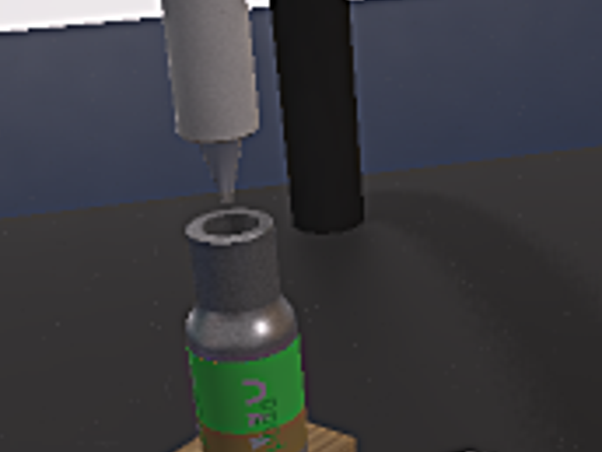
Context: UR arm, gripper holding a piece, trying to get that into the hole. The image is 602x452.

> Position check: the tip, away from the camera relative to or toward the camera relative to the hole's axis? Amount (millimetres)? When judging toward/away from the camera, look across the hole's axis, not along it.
Unclear from this view: probably between 1.0 mm toward and 9.0 mm away. A closer look or another angle would help.

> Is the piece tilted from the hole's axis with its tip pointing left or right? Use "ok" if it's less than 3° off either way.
ok
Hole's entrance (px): [230, 224]
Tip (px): [227, 201]
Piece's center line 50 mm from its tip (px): [204, 3]
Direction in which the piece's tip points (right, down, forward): [0.04, 0.91, 0.40]
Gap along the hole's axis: 4.6 mm
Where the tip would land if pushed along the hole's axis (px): [229, 218]
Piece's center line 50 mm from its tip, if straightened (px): [204, 3]
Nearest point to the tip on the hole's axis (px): [228, 207]
